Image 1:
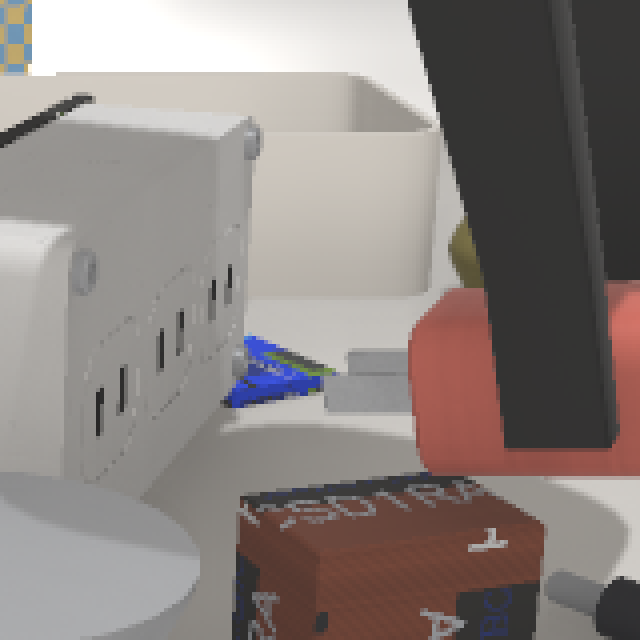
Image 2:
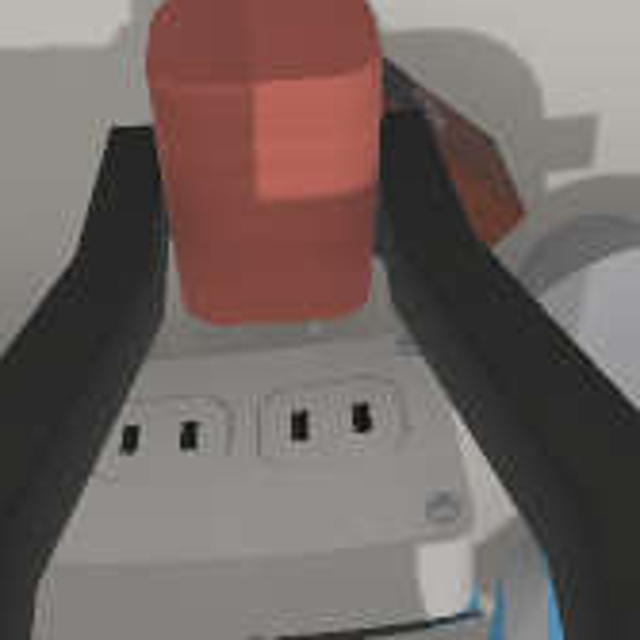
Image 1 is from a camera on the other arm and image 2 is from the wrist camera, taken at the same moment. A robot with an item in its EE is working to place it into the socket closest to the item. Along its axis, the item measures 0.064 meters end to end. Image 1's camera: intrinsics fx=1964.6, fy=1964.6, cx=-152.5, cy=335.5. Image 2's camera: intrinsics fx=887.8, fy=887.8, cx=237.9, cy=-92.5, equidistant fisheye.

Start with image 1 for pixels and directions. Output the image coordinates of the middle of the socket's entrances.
[111, 400]

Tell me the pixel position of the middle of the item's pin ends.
[336, 382]

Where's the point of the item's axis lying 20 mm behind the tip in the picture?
[462, 380]

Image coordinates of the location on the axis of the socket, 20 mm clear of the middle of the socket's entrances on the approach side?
[229, 417]

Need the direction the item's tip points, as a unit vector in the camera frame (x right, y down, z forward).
[-0.84, 0.03, 0.54]

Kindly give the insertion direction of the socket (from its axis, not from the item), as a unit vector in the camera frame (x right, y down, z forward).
[-0.91, -0.12, 0.40]

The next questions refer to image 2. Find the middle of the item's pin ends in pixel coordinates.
[278, 325]

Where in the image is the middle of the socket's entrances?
[330, 422]

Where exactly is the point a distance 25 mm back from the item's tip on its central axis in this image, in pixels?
[273, 232]

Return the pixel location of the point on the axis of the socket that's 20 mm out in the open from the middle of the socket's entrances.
[319, 357]

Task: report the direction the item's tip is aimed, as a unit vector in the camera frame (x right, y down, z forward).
[0.06, 0.90, 0.44]

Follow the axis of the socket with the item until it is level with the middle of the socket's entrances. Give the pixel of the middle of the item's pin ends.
[304, 447]

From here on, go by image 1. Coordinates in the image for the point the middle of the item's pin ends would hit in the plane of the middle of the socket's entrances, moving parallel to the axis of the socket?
[122, 354]

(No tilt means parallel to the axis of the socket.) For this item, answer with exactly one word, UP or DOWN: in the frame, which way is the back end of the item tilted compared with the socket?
UP

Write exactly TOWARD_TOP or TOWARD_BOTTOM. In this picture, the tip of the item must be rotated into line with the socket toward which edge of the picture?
TOWARD_TOP

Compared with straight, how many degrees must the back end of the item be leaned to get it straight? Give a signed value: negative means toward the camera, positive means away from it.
+10°

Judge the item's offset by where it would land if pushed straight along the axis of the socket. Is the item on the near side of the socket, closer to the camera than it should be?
No

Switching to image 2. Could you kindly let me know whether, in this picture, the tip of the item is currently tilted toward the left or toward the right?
The tip is tilted toward the left.

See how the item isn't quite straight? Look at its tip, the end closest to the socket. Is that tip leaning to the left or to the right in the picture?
Left
